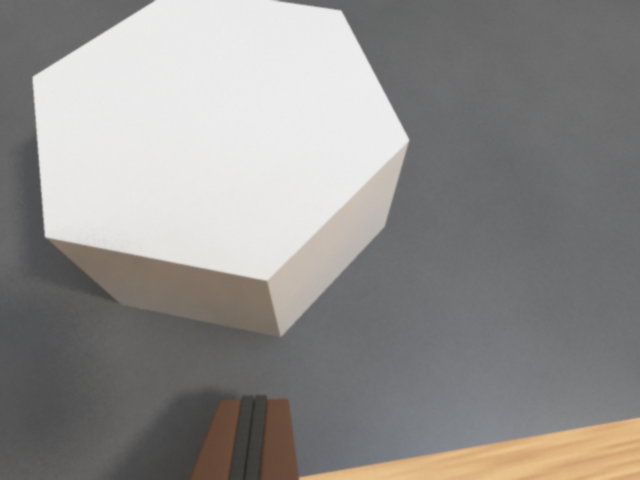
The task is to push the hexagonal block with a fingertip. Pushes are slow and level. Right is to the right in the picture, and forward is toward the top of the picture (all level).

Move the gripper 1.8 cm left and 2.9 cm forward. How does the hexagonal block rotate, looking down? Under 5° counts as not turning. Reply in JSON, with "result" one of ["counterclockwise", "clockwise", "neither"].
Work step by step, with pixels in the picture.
The push goes from (257, 423) to (178, 273).
In the picture, it goes mostly up.
The center of mass is at (228, 160). Projected to the push's height, it's at (233, 176).
The push's line passes left of the center of mass.
Pushing up, left of the center of mass, turns it clockwise.
Answer: {"result": "clockwise"}
